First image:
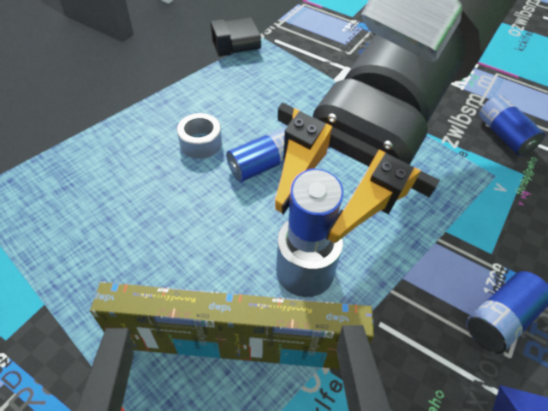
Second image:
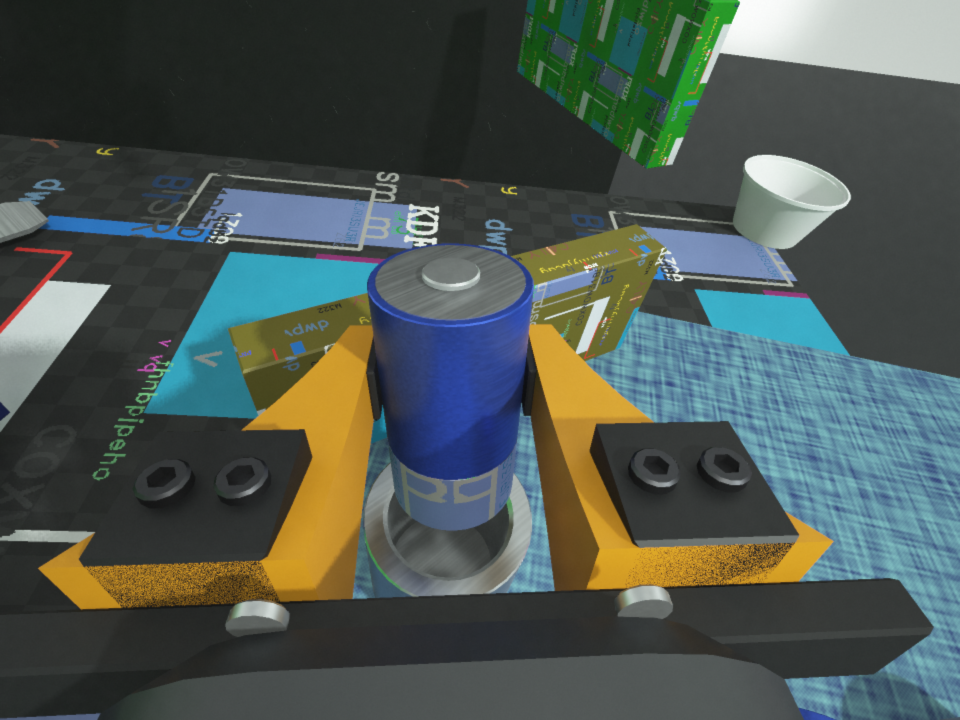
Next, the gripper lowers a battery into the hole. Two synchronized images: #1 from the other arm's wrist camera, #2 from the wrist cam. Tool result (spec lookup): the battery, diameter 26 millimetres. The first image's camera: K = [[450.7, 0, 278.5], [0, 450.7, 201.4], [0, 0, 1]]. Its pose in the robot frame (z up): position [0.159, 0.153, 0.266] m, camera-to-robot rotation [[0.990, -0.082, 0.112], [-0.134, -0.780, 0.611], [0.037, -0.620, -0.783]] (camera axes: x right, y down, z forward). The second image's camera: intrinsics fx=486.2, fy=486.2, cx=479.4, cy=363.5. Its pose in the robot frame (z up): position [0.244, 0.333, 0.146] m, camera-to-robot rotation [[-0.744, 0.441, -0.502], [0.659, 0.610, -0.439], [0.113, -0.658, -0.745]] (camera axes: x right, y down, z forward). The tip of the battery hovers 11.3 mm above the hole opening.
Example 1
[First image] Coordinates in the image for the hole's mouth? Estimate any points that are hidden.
(310, 239)
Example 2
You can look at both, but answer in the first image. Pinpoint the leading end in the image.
(309, 232)
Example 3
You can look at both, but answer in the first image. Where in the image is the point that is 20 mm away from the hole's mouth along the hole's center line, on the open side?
(313, 220)
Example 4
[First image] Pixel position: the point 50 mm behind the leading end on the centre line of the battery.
(317, 190)
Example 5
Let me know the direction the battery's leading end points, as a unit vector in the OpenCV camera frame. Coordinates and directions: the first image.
[-0.01, 0.46, 0.89]
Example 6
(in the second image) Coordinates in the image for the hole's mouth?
(449, 512)
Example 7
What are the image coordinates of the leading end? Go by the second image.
(453, 479)
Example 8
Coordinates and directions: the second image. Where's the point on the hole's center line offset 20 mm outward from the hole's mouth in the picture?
(455, 470)
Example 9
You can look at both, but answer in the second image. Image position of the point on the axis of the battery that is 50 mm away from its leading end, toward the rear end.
(451, 277)
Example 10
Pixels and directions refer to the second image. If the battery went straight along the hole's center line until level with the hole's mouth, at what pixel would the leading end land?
(450, 501)
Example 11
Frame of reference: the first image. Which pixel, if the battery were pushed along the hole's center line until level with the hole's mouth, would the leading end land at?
(307, 242)
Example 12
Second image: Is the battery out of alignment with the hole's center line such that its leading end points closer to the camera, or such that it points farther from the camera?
closer
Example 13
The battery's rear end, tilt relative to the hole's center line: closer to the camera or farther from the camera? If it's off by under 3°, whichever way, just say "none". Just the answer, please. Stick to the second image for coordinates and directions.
farther
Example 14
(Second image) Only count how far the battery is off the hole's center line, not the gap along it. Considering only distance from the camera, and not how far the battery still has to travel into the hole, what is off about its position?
It is too far from the camera
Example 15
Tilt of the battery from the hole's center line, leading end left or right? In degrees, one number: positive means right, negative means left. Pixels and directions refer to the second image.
6
